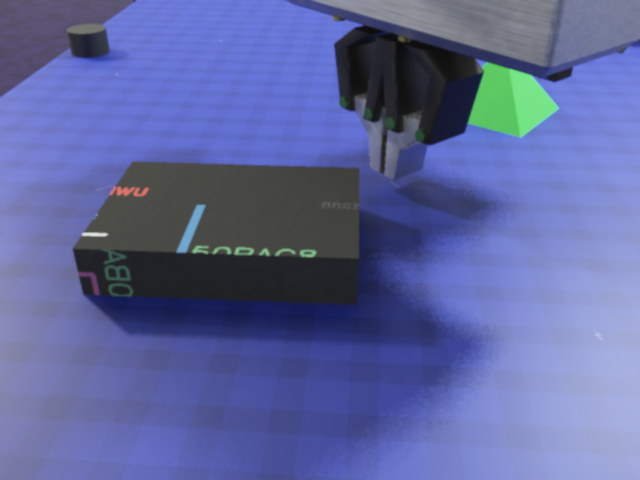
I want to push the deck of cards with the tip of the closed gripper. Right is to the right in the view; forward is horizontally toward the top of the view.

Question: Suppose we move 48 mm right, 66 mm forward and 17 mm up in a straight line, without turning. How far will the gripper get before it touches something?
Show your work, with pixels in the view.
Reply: Path of the gripper's tip: [396, 168] to [483, 76]
Height above the table: 7 mm to 24 mm
Nothing is in the way.
Answer: All the way
